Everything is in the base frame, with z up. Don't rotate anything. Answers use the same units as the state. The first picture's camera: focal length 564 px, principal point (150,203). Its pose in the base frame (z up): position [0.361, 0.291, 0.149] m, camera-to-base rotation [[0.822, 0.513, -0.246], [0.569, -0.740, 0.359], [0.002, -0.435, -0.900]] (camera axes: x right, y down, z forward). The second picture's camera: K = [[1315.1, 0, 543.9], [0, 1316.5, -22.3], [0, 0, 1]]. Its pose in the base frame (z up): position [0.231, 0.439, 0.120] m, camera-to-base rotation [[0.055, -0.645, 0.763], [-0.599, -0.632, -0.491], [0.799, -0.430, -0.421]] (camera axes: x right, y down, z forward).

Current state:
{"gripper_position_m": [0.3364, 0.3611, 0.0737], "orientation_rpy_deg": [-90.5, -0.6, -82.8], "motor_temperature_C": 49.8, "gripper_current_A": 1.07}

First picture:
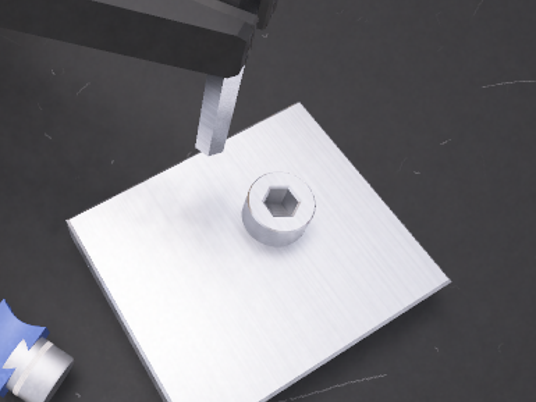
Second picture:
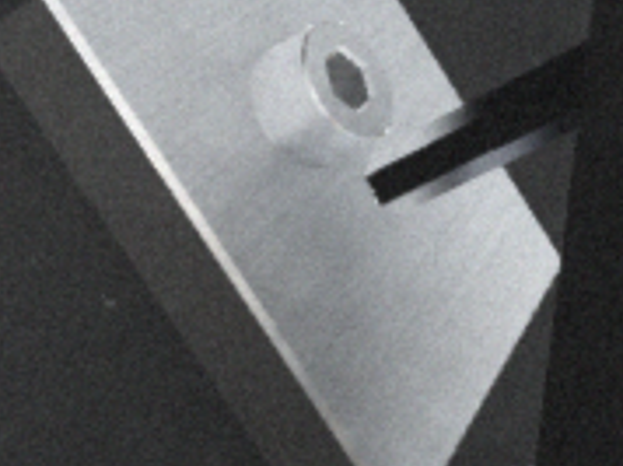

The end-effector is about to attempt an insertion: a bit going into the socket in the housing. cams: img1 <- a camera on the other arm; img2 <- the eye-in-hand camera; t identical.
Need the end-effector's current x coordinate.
0.3364
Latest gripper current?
1.07 A
